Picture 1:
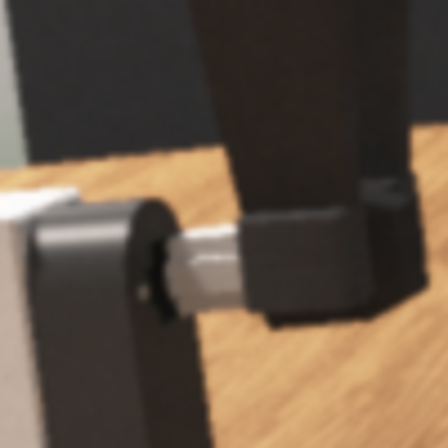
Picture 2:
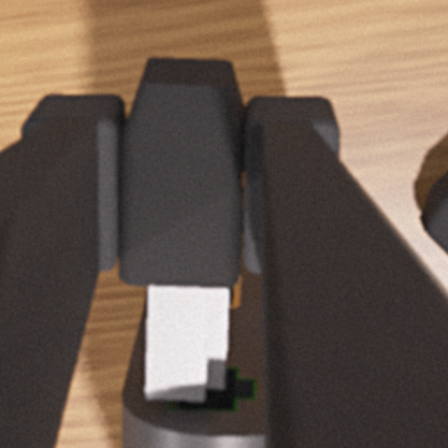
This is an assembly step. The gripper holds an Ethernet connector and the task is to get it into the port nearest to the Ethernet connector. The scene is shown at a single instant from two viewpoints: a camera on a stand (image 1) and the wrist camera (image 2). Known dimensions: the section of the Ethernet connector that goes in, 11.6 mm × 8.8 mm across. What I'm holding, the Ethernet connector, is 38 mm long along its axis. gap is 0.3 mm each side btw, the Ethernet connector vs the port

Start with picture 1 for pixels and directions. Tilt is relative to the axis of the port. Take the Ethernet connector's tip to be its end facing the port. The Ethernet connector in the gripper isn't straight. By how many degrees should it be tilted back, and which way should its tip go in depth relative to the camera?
2°, tip toward the camera
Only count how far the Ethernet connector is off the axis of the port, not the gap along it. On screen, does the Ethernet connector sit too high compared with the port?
Yes
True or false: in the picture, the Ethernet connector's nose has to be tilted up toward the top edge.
True
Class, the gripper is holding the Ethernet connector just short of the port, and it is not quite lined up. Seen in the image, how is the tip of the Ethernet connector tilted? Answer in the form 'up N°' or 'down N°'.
down 2°
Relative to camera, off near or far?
Far
